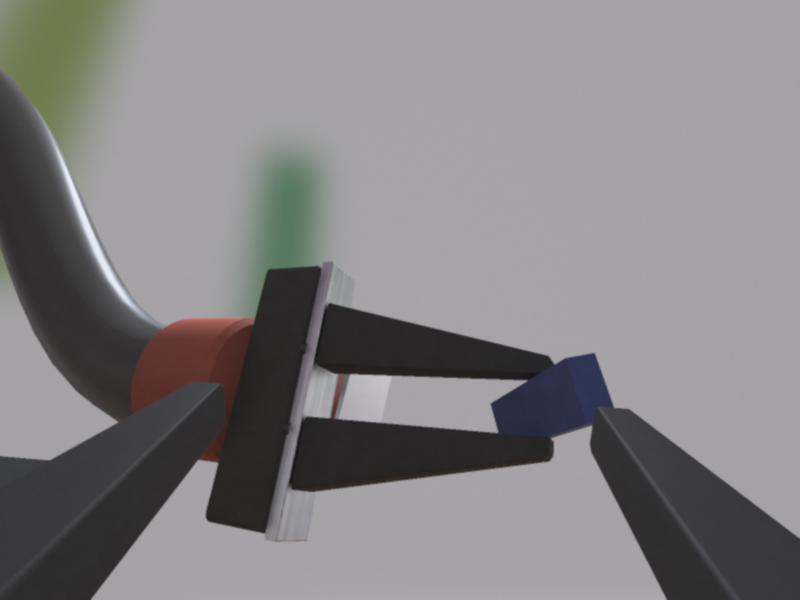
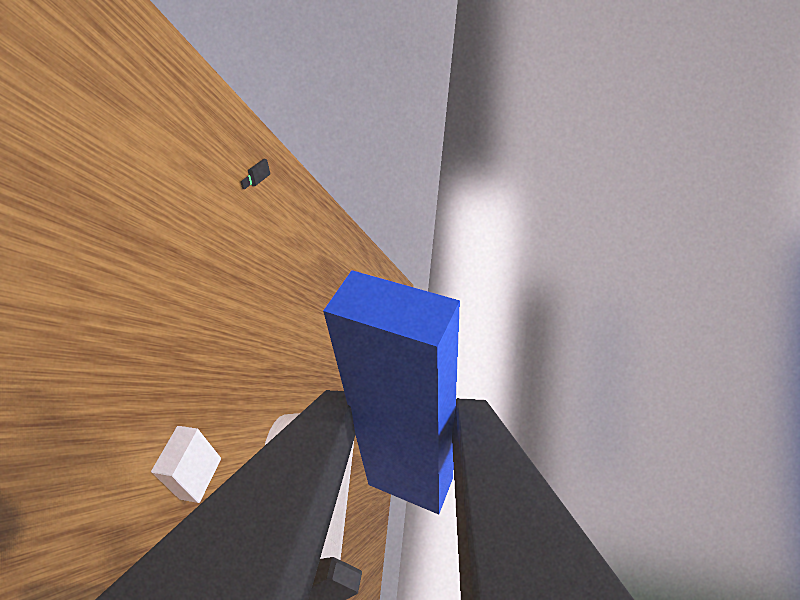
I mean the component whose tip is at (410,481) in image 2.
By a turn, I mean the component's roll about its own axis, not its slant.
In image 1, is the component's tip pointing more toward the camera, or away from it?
Toward
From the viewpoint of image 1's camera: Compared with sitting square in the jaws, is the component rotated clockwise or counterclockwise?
Counterclockwise
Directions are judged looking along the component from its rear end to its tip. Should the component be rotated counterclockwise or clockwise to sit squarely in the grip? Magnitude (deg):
20° counterclockwise
